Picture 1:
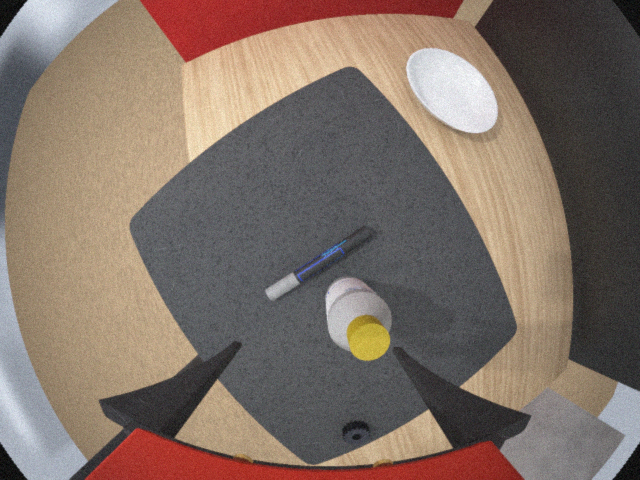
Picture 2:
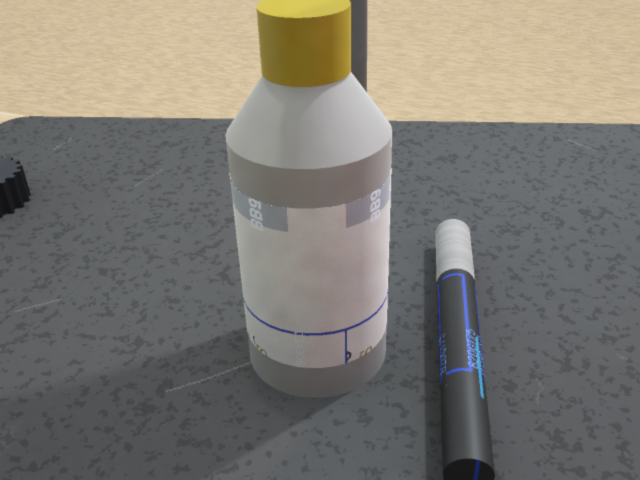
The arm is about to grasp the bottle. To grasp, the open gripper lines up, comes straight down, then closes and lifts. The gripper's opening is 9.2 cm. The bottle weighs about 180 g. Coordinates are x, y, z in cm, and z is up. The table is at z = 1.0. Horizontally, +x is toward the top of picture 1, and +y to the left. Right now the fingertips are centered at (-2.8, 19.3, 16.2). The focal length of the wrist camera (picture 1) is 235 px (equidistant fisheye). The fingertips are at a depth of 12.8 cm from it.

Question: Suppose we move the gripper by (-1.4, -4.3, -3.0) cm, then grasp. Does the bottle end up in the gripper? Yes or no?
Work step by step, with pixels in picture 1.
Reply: Open fingertips: (313, 347) and (431, 343)
Their height above the table: 12.2 cm
Way in: clear.
The fingers overlap it by 1.3 cm from their tips.
They meet a corner or a slope.
That's too steep for friction to hold.
Answer: No
